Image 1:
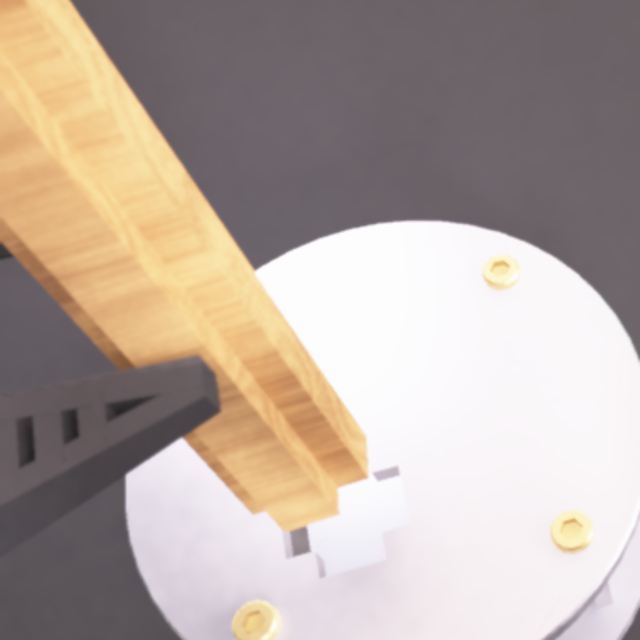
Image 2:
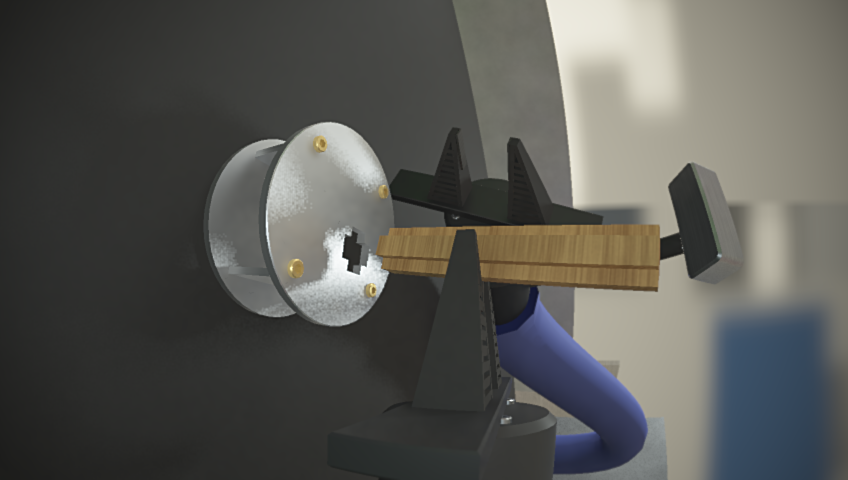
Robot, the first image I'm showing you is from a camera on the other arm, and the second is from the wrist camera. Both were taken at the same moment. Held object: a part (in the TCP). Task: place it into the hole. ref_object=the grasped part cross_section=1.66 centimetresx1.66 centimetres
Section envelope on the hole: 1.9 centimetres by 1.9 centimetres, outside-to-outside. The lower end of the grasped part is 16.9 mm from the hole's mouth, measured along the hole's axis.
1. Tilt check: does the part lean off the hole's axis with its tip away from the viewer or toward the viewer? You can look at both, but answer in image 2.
Away
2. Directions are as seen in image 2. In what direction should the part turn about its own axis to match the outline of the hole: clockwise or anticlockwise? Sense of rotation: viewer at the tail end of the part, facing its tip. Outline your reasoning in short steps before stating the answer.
Across its tip, its midline runs from (387, 271) to (396, 231)
Matched to the hole, that would run from (388, 271) to (395, 231)
So it's rolled about 2° clockwise
Final answer: Anticlockwise
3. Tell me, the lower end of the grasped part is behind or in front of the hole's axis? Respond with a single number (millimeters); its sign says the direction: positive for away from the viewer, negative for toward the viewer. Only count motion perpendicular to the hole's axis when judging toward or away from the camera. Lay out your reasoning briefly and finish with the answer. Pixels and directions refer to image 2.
Image 2: tip at (391, 250), hole at (356, 251)
Image 1: tip at (310, 474), hole at (343, 511)
Let g be the gap along the axis, d the offset away from image 2's camera, and s the offset downward in image 2
s ≈ 0.0 mm
In image 2 it looks 14.3 mm out along the axis: 0.81 g + 0.58 d = 14.3
In image 1 it looks 6.7 mm out along the axis: 0.44 g - 0.88 d + 0.19 s = 6.7
Solving: g = 17.0 mm, d = 0.9 mm
Final answer: 0.9
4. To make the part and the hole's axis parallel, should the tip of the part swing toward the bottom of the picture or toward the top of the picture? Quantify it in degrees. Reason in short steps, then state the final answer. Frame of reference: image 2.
Tip at (391, 250)
50 mm back along its center line: (505, 254)
If it were straight, that would be at (517, 248)
The difference has a component of 5.4 px toward the bottom of the picture
At about 2.99 px/mm, that's 5.4 / 2.99 = 1.8 mm
Its tail end leans asin(1.8 / 50) = 2° that way, so its tip points toward the top of the picture
Final answer: Down, 2 degrees
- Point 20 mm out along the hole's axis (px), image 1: (301, 461)
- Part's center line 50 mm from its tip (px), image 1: (100, 209)
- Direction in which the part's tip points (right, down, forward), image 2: [-0.78, 0.00, 0.62]
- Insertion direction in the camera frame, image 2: [-0.92, 0.03, 0.40]
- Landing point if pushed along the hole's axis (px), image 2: (357, 251)
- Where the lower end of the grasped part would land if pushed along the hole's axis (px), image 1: (345, 515)
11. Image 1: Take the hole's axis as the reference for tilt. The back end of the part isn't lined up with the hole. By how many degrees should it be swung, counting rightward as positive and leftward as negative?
+9°
